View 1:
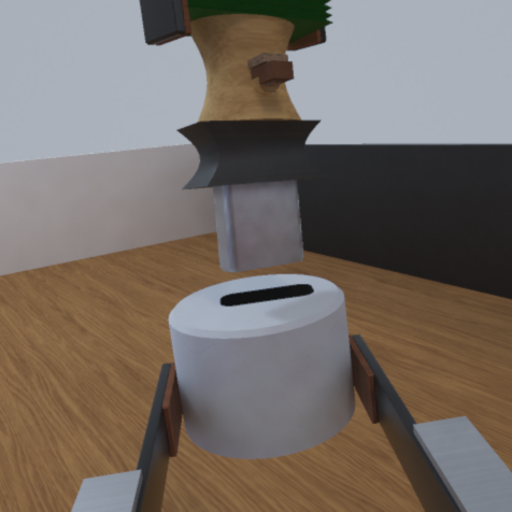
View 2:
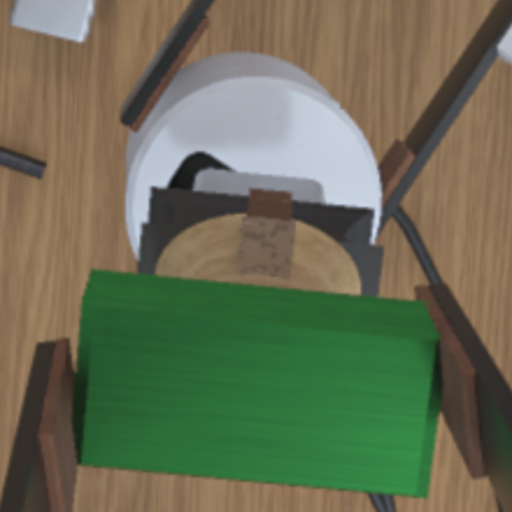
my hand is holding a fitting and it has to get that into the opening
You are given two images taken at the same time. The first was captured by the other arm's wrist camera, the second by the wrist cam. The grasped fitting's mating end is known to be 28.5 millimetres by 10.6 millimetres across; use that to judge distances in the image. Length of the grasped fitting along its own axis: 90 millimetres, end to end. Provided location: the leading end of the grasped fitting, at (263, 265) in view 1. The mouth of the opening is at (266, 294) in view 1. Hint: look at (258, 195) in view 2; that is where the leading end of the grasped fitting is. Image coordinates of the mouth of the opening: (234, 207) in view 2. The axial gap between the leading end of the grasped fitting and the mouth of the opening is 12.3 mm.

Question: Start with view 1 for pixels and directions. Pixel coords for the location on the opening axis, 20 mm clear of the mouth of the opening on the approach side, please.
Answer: (259, 238)
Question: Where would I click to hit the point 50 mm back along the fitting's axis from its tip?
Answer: (249, 114)
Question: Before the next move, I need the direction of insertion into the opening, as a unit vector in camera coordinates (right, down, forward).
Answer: [0.12, 0.98, 0.15]
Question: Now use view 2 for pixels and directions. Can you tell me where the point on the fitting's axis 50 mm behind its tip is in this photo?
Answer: (257, 291)
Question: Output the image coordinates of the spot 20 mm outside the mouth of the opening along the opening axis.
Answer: (242, 232)
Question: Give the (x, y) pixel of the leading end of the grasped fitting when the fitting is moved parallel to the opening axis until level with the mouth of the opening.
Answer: (252, 181)
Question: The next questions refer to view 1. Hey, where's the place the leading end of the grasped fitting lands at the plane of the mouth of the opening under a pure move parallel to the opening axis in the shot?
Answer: (267, 301)
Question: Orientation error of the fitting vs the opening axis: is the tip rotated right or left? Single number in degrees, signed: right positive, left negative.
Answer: -2
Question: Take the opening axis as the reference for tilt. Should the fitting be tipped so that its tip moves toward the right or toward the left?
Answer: Its tip should move toward the right.
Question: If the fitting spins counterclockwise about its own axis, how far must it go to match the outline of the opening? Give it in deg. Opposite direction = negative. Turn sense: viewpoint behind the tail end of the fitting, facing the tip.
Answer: -28
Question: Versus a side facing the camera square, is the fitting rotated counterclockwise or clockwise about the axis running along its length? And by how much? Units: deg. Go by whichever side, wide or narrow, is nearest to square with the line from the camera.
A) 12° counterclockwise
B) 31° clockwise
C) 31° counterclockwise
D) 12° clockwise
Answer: C
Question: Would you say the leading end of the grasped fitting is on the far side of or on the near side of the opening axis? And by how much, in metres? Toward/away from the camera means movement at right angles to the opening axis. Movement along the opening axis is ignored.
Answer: Near side, 0.0072 m
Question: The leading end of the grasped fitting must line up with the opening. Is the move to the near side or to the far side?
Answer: Far side
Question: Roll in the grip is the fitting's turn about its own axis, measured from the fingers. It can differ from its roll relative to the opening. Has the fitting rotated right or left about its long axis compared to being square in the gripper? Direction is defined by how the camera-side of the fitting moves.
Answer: Left
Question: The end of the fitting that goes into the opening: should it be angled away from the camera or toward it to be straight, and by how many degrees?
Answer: Away from the camera, 8°
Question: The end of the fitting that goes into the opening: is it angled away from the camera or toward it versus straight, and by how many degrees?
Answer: Toward the camera, 8°
